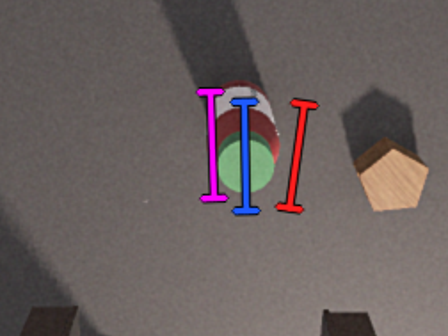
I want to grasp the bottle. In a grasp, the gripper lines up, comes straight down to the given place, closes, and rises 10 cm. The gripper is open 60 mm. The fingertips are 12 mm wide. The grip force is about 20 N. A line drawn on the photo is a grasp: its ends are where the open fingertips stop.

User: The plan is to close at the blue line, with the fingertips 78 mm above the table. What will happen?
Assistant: It's held firmly, and lifts cleanly.
